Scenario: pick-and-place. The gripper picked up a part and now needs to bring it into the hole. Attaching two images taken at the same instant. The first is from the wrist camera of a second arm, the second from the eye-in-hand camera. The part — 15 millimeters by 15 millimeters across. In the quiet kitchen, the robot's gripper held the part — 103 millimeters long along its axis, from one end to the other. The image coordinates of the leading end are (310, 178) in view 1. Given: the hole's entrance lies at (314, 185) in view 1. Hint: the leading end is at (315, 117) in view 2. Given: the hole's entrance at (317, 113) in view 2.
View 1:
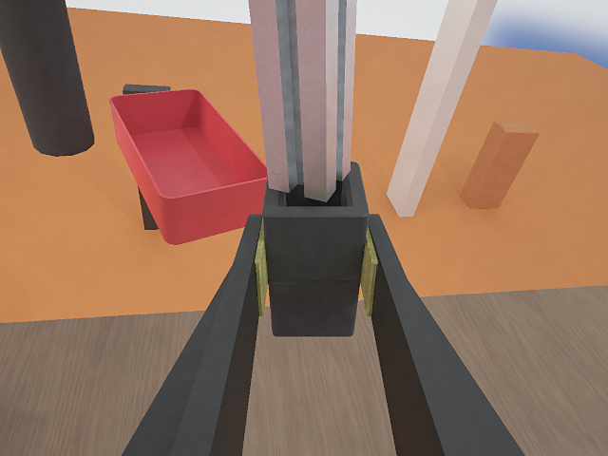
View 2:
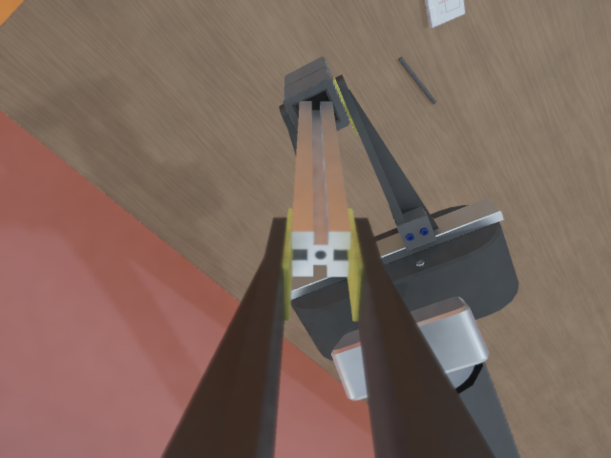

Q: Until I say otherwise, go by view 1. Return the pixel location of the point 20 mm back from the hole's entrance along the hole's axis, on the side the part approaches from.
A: (316, 109)

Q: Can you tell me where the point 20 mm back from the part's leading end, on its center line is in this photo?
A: (308, 99)

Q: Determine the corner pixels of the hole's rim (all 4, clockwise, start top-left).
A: (285, 169), (343, 169), (348, 203), (282, 203)

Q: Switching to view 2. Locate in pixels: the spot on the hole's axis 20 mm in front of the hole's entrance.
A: (319, 128)

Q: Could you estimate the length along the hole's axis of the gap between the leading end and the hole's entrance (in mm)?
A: 2

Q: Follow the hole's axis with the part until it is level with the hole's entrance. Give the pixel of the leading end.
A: (315, 115)

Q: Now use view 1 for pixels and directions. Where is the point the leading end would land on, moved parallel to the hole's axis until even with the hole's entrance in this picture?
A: (310, 187)

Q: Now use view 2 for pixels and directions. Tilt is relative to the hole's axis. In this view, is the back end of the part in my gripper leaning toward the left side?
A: Yes

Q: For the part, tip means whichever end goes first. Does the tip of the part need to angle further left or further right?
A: Further left

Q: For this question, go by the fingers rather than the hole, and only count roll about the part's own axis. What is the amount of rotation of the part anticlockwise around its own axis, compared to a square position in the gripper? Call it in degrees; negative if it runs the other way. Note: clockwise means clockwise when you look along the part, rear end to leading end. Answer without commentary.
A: 0

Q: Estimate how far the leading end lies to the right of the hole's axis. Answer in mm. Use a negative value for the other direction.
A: -1

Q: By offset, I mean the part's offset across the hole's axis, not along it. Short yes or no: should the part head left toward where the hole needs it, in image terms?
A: No

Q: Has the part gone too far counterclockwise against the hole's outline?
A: No

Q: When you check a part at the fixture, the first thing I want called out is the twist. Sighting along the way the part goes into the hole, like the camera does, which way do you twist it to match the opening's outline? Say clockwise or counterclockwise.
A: counterclockwise

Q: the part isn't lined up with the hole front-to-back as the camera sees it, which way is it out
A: back, away from the camera

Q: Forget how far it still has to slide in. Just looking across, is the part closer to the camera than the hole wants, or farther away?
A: farther away

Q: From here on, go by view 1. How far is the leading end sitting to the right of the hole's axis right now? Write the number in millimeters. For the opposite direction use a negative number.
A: -1

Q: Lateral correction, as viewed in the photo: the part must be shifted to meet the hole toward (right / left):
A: Right

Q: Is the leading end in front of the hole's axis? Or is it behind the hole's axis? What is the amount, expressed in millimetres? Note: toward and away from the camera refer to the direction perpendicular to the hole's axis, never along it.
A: 1 mm in front
